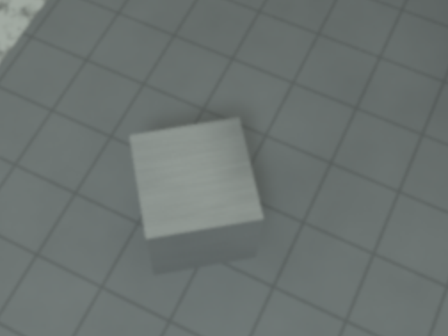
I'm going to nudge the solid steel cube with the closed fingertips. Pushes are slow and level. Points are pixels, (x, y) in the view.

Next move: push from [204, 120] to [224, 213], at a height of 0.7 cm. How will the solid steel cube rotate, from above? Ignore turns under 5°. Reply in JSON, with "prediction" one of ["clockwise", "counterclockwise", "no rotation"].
{"prediction": "clockwise"}
